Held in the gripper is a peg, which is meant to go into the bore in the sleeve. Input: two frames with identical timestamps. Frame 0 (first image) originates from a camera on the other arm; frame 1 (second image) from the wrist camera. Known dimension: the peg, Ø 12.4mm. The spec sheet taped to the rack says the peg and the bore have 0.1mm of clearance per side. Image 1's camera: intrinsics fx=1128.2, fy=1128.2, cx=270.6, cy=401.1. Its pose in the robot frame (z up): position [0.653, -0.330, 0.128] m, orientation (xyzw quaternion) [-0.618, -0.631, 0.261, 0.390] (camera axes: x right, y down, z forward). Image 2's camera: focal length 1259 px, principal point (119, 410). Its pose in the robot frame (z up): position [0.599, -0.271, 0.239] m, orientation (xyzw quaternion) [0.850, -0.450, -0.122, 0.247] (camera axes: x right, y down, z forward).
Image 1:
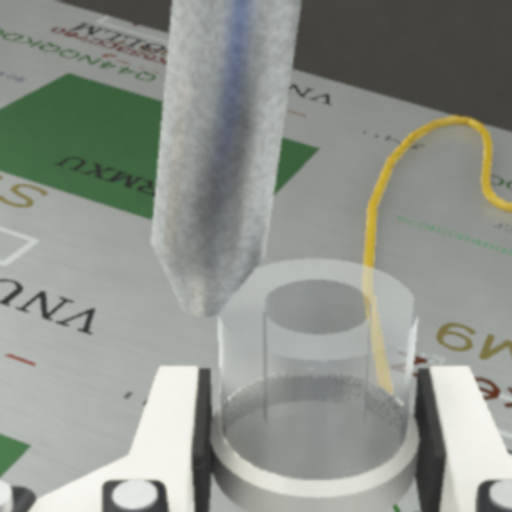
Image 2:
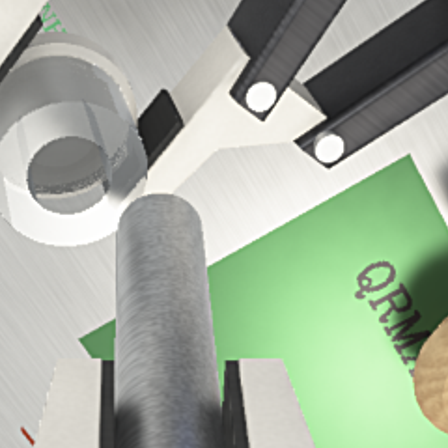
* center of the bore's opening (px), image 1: (317, 305)
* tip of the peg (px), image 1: (201, 307)
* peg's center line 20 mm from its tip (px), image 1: (221, 134)
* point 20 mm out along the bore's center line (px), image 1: (322, 142)
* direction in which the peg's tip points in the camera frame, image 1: [-0.13, 0.86, 0.50]
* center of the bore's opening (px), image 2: (69, 176)
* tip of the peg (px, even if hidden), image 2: (158, 207)
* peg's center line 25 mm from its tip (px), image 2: (162, 295)
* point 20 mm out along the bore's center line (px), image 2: (88, 244)
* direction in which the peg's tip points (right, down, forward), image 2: [0.00, -0.60, 0.80]
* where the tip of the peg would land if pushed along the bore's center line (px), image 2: (155, 201)
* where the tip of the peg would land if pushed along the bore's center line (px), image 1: (202, 324)

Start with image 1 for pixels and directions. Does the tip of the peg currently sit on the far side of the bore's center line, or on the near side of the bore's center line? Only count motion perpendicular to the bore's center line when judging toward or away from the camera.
near side

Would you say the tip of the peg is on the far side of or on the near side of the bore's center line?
near side

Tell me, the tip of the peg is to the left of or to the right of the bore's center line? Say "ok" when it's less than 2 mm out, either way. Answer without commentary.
left

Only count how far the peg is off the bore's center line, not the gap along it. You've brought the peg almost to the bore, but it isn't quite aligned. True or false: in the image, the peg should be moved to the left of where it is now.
False

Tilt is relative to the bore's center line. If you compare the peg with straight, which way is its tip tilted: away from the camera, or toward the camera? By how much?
Toward the camera, 4.8 degrees

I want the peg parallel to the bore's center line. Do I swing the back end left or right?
left

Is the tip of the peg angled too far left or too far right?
Too far left
